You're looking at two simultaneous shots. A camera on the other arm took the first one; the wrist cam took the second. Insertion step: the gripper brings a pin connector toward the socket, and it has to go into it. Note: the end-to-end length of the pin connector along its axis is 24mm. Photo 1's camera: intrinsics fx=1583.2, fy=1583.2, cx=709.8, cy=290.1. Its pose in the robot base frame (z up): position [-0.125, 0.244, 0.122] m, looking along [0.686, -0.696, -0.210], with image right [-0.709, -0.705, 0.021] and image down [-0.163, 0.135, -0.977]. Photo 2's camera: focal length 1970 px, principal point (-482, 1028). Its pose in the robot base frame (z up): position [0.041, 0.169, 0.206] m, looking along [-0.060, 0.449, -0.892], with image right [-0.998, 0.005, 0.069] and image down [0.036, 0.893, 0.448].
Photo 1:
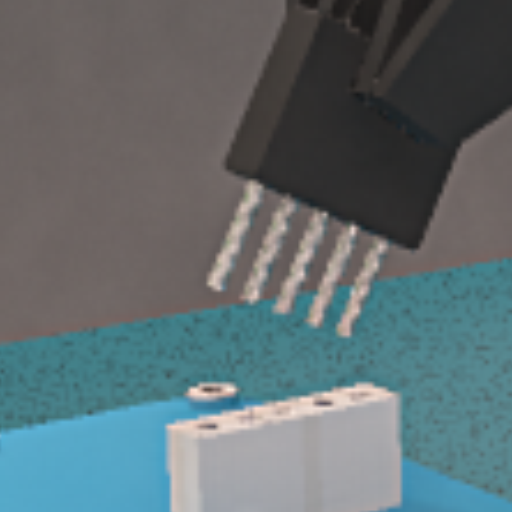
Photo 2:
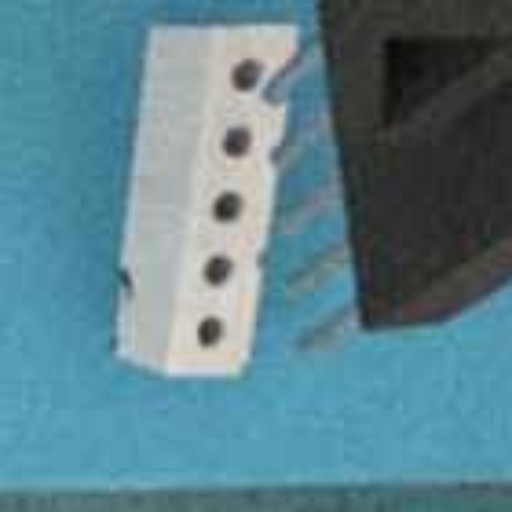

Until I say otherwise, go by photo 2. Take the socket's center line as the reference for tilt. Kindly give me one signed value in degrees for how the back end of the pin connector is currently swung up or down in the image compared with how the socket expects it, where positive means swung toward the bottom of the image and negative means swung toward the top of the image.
-26°
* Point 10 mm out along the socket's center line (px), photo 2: (301, 220)

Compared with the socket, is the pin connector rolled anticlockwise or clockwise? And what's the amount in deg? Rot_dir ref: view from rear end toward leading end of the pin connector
Anticlockwise, 5°

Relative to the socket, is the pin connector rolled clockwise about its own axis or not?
No
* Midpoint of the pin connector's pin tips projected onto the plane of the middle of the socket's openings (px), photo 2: (229, 209)
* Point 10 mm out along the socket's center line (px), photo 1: (283, 293)

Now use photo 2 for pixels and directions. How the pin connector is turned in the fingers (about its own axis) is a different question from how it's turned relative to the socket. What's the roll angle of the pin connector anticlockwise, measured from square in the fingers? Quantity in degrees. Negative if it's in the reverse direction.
5
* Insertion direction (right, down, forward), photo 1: [-0.02, 0.98, 0.21]
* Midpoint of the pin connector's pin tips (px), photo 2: (288, 221)
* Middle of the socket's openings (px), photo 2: (229, 206)
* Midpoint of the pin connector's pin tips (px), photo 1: (282, 313)

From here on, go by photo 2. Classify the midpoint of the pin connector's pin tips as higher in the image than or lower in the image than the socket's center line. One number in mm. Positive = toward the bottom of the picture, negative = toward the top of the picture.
0

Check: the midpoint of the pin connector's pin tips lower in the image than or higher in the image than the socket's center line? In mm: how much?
0 mm
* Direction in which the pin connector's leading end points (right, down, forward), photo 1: [-0.36, 0.93, -0.09]
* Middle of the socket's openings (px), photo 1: (287, 409)
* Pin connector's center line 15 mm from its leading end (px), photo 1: (350, 146)
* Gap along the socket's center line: 8 mm
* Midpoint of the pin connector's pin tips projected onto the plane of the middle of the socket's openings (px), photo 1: (285, 410)
